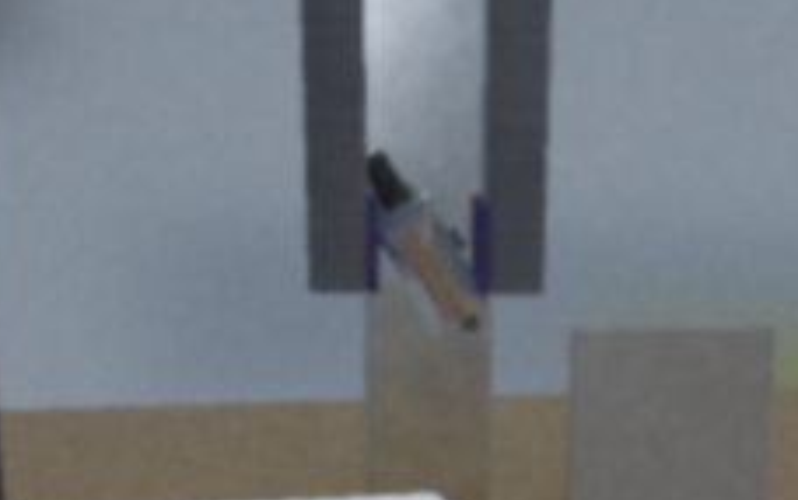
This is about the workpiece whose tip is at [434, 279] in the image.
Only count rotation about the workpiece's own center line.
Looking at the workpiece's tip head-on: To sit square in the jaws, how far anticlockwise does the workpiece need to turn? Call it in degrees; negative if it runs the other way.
-31
